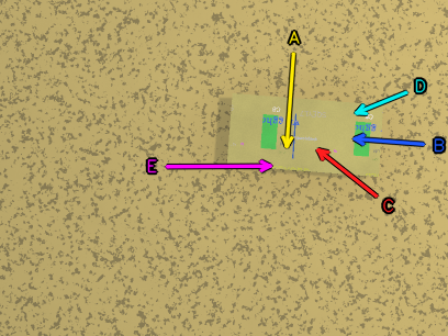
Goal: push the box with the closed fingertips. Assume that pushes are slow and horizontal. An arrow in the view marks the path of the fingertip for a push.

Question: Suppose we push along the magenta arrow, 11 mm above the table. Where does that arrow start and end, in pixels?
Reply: From [167, 166] to [270, 165]

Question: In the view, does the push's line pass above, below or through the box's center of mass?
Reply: Below it

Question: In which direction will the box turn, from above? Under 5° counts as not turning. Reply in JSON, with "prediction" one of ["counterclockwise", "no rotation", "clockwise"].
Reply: {"prediction": "counterclockwise"}
